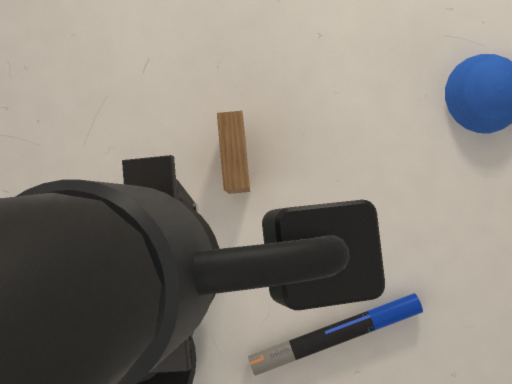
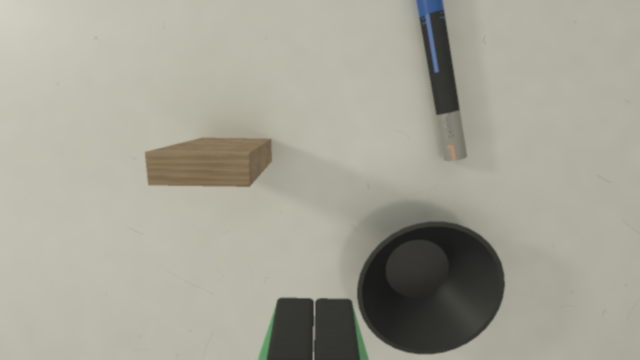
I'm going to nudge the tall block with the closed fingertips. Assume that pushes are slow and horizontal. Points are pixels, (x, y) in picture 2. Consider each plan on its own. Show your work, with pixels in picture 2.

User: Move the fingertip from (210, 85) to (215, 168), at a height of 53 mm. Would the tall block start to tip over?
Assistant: Center of mass: (221, 157)
The push is 53 mm up, and the edge of the base is 9 mm past the center of mass.
Tipping takes table friction over about 0.2, and most tables have more.
Answer: Yes.

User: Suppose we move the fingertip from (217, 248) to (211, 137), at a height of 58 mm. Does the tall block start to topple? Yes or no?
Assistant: Center of mass: (221, 157)
The push is 58 mm up, and the edge of the base is 9 mm past the center of mass.
Tipping takes table friction over about 0.2, and most tables have more.
Answer: Yes
